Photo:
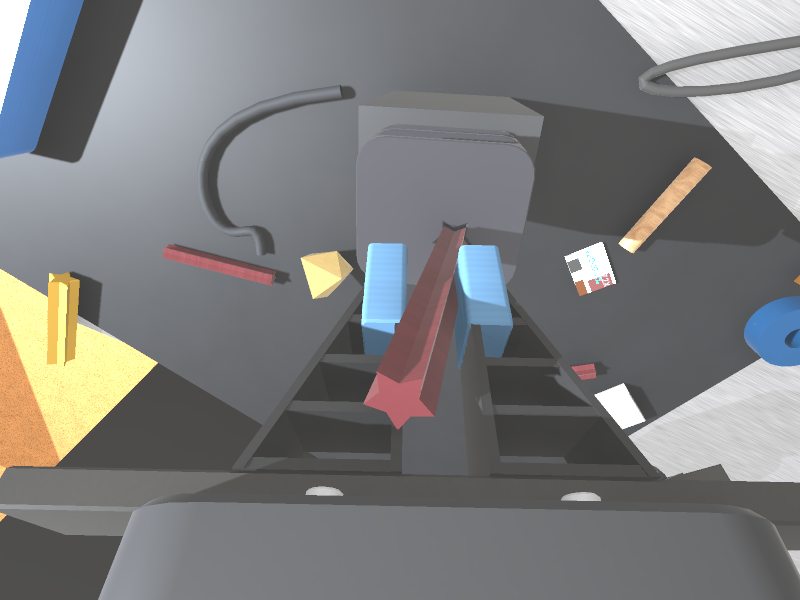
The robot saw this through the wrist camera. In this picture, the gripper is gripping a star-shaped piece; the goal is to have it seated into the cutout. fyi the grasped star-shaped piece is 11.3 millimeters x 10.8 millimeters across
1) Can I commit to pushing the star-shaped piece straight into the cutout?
Not yet. Tilt the star-shaped piece's rear end 6° to the right and 4° further from the camera, pivoting on its leading end. Then slide it straight in.

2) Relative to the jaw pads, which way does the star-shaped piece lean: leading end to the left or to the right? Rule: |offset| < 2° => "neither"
Right

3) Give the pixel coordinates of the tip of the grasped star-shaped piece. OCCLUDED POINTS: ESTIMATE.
(453, 241)

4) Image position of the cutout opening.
(453, 238)

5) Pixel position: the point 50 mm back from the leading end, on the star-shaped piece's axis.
(429, 312)

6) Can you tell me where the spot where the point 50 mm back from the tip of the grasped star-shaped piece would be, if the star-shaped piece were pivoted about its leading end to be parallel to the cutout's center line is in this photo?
(453, 326)

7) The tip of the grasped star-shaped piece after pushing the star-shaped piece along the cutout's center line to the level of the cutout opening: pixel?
(453, 238)
